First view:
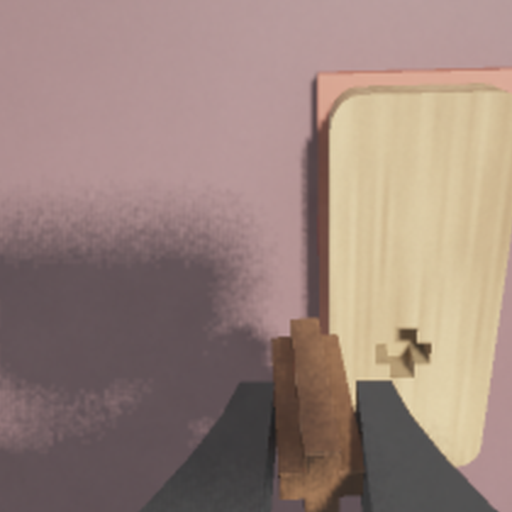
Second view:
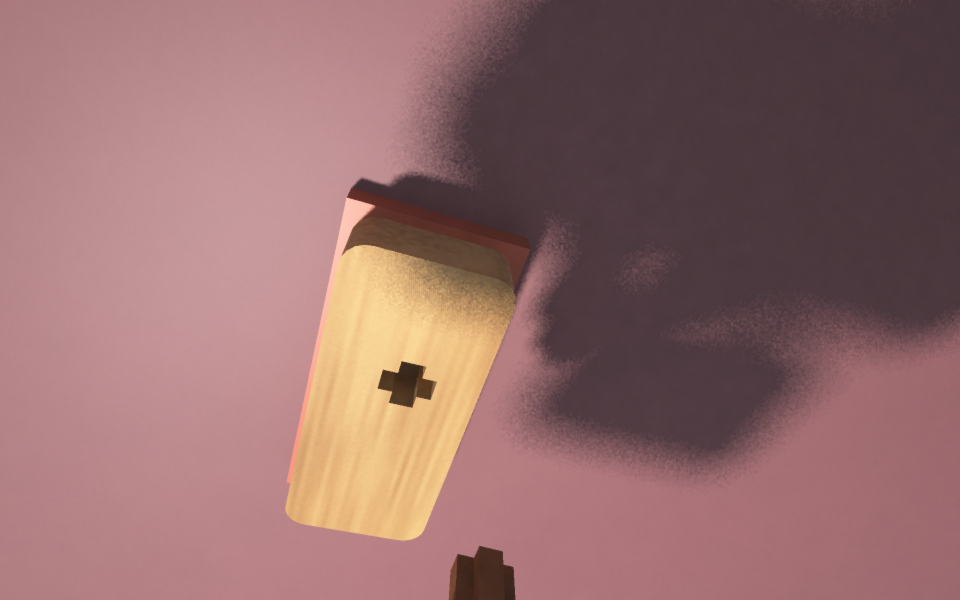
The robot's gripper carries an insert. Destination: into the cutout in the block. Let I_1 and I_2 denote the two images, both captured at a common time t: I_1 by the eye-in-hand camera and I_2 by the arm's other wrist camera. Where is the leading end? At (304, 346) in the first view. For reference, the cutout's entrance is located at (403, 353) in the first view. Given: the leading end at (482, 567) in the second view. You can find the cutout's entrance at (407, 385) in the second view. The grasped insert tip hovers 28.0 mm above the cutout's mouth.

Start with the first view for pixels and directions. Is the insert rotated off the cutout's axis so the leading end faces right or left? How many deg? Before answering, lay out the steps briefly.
Leading end at (304, 346)
30 mm back along its center line: (319, 465)
If it were straight, that would be at (302, 449)
The difference has a component of 14.3 px right
At about 7.76 px/mm, that's 14.3 / 7.76 = 1.8 mm
Its back end leans asin(1.8 / 30) = 3° that way, so its leading end points left
=> left, 3 degrees

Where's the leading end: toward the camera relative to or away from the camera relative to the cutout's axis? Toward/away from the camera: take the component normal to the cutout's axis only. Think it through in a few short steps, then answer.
The first view: leading end at (304, 346), cutout at (403, 353)
The second view: leading end at (482, 567), cutout at (407, 385)
Let g be the gap along the axis, d the offset away from the first view's camera, and s the offset to the right in the first view
s ≈ -17.8 mm
In the first view it looks -5.2 mm out along the axis: 0.46 g + 0.88 d + 0.12 s = -5.2
In the second view it looks 31.9 mm out along the axis: 0.64 g - 0.77 d - 0.01 s = 31.9
Solving: g = 27.9 mm, d = -18.0 mm
=> toward

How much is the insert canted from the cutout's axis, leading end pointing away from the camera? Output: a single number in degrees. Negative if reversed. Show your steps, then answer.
If it were straight, the insert would be seen about 26° from end-on
It's seen about 31° from end-on
Its back end leans 31 - 26 = 5° away from the camera, so its leading end points toward the camera
=> -5

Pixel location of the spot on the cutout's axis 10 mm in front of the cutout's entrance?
(409, 376)

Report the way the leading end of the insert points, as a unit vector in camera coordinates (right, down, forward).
[-0.05, -0.60, 0.80]

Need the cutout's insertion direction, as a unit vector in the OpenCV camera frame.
[0.03, -0.52, 0.85]

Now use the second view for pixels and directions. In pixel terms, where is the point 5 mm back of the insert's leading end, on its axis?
(481, 591)

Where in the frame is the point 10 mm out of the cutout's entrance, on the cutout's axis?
(403, 418)

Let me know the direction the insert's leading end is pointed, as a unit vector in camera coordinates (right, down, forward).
[0.00, -0.41, 0.91]

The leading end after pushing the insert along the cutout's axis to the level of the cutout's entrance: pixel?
(476, 454)

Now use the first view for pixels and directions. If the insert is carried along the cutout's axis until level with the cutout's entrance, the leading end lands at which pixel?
(305, 285)
